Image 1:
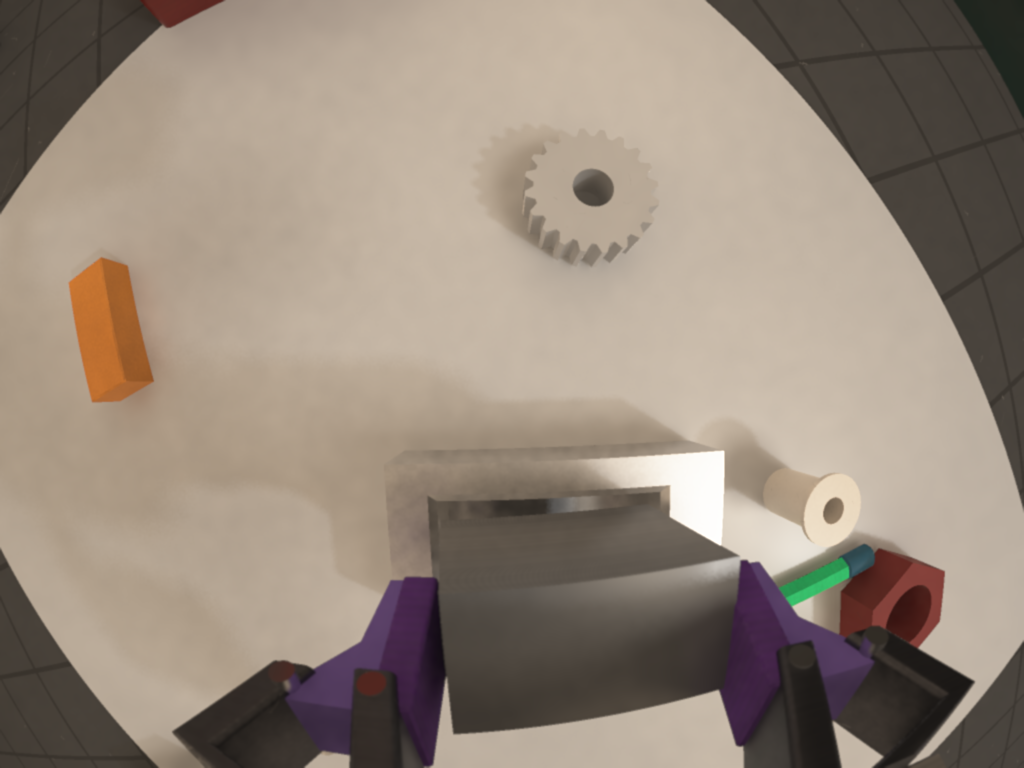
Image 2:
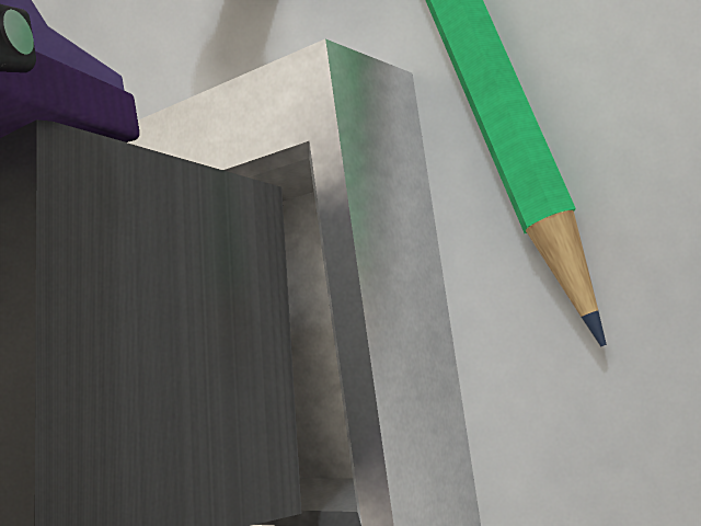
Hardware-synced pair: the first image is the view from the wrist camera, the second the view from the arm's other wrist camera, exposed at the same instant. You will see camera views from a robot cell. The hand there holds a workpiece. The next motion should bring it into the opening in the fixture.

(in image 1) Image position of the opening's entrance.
(552, 564)

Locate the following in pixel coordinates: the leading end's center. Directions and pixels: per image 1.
(549, 568)

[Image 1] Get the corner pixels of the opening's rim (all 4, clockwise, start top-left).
(435, 503), (663, 493), (658, 613), (444, 625)

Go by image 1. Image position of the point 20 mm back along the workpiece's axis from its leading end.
(569, 601)

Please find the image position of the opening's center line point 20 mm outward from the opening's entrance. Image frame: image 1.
(561, 597)

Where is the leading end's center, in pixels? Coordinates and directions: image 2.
(228, 353)

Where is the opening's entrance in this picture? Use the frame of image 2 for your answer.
(247, 343)

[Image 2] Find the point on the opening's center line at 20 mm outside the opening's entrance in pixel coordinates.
(151, 355)

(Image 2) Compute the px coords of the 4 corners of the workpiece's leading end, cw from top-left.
(168, 222), (281, 187), (301, 513), (176, 511)

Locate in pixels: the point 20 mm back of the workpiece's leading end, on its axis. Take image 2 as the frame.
(125, 350)

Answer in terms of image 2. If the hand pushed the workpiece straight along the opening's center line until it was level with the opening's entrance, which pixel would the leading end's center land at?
(245, 350)

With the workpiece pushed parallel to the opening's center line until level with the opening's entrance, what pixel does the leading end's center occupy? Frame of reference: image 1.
(547, 562)

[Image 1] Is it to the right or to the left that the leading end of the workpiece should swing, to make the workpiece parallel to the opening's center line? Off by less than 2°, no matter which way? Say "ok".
Right

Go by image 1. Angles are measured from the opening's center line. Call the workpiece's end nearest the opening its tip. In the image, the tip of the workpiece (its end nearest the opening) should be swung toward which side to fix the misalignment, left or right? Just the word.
right

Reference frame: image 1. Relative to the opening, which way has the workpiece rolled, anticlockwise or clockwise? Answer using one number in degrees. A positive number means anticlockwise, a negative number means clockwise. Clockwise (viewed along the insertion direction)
0

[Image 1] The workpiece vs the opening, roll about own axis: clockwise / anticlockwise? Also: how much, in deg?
0°

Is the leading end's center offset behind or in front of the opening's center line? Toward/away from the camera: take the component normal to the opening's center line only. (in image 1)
In front

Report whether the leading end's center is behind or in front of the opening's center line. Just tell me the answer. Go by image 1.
In front

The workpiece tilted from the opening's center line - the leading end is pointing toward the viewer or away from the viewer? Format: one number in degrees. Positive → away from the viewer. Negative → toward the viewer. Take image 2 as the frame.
0
